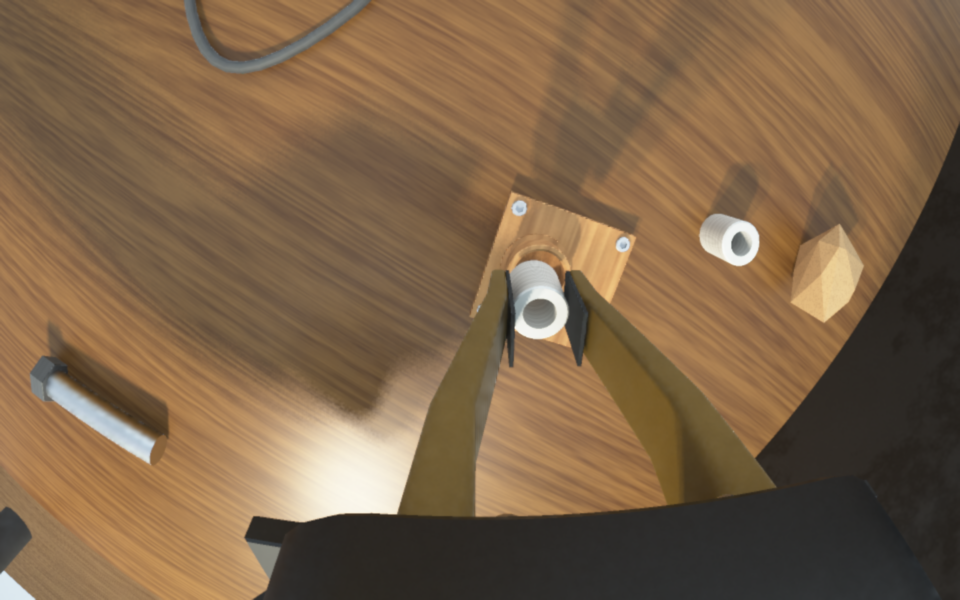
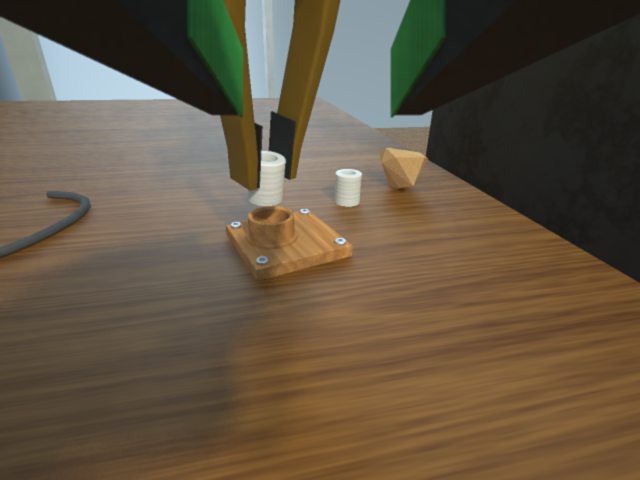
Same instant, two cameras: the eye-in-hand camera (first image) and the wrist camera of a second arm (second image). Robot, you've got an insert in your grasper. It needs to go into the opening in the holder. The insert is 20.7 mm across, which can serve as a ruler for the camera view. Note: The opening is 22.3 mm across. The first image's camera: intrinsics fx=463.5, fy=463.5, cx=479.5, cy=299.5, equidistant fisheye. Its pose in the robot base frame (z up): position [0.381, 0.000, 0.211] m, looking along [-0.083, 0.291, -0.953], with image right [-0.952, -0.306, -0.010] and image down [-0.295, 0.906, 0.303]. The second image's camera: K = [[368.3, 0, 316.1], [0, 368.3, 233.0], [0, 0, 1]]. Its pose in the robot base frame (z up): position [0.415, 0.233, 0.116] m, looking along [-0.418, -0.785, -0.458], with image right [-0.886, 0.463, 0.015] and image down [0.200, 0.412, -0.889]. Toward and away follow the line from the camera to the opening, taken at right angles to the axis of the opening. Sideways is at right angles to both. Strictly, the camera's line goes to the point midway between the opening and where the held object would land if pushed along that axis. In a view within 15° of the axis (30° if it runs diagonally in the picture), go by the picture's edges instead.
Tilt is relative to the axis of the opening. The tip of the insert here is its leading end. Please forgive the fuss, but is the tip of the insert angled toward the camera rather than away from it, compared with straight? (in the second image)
No
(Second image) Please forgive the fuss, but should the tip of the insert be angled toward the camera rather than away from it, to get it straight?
Yes
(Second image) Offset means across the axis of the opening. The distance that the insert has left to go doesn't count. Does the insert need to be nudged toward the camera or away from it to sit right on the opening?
Away from it
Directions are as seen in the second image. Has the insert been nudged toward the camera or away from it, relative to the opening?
Toward it
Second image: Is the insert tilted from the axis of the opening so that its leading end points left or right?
left
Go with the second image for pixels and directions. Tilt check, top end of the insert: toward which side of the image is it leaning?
Right
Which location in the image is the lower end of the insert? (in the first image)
(532, 284)
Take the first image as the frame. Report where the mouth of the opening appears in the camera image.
(539, 277)
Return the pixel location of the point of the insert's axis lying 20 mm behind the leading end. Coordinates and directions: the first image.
(538, 307)
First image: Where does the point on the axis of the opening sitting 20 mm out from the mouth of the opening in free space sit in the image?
(545, 290)
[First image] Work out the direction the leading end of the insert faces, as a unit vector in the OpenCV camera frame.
[0.00, -0.44, 0.90]
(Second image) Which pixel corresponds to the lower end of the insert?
(264, 197)
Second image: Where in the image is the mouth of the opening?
(271, 214)
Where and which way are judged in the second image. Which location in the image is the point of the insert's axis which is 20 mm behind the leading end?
(266, 165)
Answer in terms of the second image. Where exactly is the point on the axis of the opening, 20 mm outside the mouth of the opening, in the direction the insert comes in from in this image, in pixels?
(269, 183)
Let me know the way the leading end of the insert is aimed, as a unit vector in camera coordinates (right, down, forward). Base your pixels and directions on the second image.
[-0.12, 0.84, 0.54]
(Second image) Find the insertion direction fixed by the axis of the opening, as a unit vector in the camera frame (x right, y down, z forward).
[-0.02, 0.89, 0.46]
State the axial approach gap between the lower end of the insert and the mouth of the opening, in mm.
12 mm
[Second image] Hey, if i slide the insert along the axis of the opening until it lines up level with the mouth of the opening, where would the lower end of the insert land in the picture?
(265, 216)
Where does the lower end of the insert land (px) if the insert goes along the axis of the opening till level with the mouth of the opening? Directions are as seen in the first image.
(529, 277)
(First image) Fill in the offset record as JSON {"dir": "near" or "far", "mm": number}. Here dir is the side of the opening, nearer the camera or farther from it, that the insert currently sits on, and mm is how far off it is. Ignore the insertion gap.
{"dir": "near", "mm": 2}
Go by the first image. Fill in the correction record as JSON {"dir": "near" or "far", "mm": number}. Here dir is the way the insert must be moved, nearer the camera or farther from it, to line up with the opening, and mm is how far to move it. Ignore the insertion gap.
{"dir": "far", "mm": 2}
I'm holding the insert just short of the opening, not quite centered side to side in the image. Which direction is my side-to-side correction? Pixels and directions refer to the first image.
Rightward.
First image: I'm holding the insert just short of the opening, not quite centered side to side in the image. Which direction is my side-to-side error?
Leftward.
